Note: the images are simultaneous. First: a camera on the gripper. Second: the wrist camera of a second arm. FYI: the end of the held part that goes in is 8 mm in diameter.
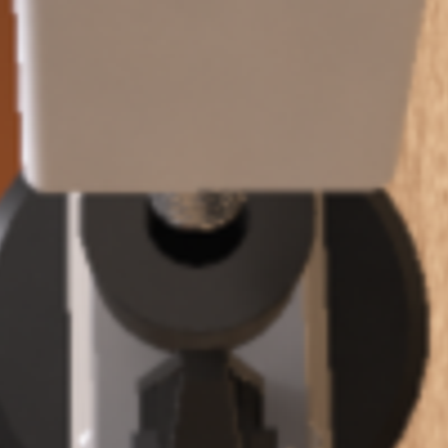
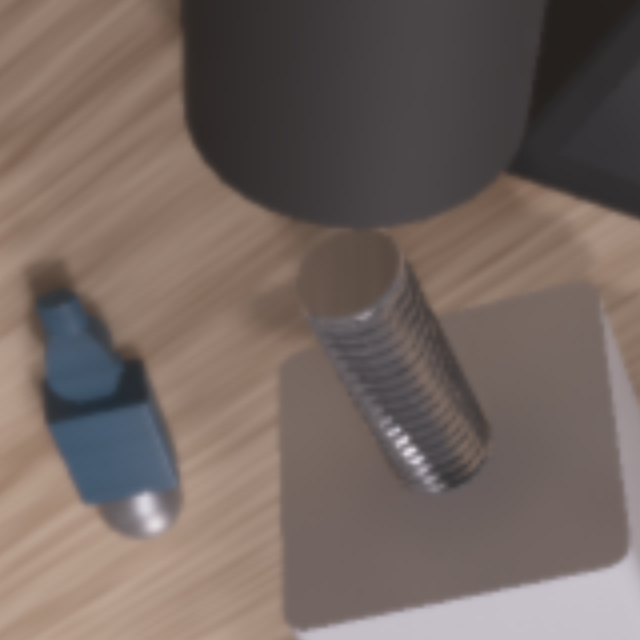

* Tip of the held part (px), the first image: (196, 188)
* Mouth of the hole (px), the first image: (197, 215)
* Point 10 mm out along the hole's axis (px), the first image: (197, 198)
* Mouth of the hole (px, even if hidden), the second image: (354, 108)
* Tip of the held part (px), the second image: (347, 272)
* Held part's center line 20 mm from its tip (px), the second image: (435, 439)
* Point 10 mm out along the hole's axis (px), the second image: (346, 226)
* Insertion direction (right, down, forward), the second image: [0.00, -0.54, -0.84]
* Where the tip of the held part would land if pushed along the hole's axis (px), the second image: (358, 109)
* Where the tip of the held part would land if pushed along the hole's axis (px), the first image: (196, 212)

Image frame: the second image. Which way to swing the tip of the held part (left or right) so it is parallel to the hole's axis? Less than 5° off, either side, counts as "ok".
Right

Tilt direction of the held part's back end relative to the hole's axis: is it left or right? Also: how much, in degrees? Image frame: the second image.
21° right

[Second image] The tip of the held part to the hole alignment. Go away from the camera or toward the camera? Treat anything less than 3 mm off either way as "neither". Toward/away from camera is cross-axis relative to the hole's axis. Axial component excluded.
neither

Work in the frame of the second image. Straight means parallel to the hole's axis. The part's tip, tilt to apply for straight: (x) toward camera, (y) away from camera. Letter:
y

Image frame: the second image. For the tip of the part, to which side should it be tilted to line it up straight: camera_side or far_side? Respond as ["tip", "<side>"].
["tip", "far_side"]
